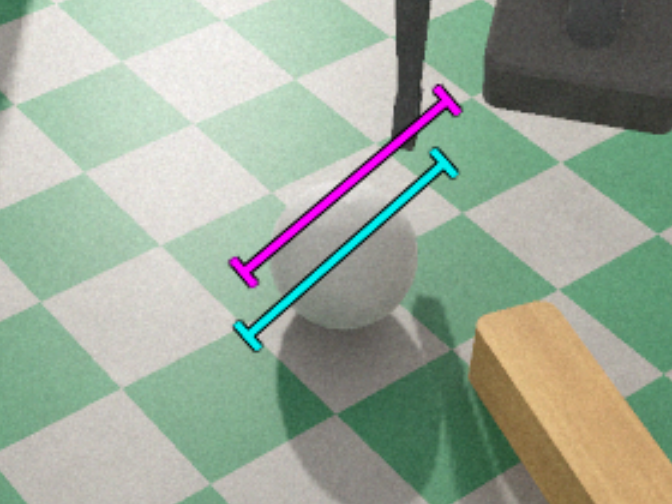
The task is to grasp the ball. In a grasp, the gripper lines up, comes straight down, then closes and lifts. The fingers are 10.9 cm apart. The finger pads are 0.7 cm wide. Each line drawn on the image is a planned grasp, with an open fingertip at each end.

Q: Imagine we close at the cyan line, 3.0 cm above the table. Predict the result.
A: It's held firmly, and lifts cleanly.
